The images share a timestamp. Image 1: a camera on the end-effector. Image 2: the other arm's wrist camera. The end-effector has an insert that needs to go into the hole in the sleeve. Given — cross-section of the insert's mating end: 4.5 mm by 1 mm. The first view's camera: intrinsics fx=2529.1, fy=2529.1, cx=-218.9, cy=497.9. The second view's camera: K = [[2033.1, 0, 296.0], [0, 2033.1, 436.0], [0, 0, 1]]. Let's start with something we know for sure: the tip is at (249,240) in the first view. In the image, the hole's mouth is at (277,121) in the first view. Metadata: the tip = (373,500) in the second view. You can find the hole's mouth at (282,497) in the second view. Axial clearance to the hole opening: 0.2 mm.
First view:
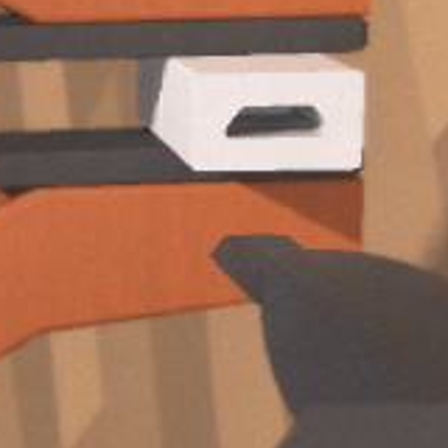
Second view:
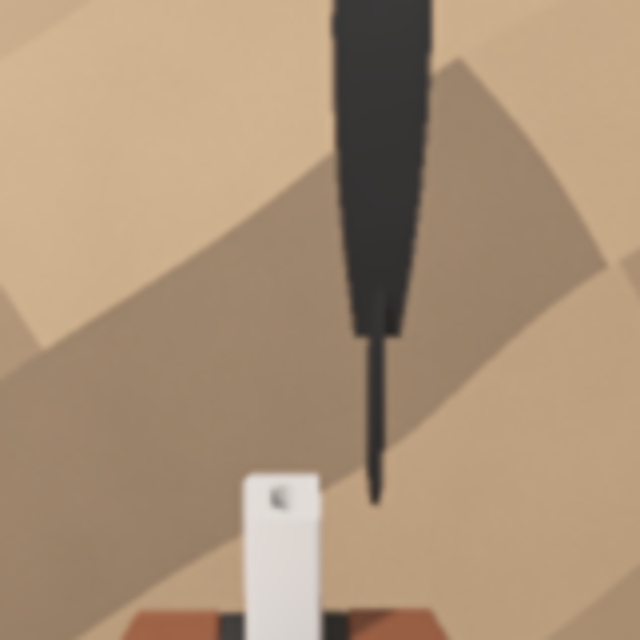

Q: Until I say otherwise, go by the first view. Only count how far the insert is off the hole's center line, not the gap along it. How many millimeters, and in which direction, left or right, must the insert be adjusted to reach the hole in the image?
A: 1.1 mm, right
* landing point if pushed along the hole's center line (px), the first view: (248,239)
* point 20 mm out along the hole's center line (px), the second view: (278,181)
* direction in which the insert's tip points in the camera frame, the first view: [0.00, -0.27, 0.96]

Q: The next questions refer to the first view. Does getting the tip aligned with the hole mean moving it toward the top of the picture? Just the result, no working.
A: yes
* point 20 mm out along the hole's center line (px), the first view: (360,175)
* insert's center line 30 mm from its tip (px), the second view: (381,7)

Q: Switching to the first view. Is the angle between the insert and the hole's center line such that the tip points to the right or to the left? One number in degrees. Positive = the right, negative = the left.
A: -1

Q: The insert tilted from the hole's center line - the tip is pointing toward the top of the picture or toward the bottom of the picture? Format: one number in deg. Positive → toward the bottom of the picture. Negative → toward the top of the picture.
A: -1

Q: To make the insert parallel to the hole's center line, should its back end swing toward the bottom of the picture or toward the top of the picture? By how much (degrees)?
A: up, 1 degree
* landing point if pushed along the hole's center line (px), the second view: (373,502)

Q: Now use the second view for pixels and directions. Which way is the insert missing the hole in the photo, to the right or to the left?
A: It's missing it to the right.

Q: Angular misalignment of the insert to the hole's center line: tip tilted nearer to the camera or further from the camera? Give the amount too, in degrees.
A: nearer, 1 degree

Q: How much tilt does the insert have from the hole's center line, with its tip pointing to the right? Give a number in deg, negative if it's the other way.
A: -1
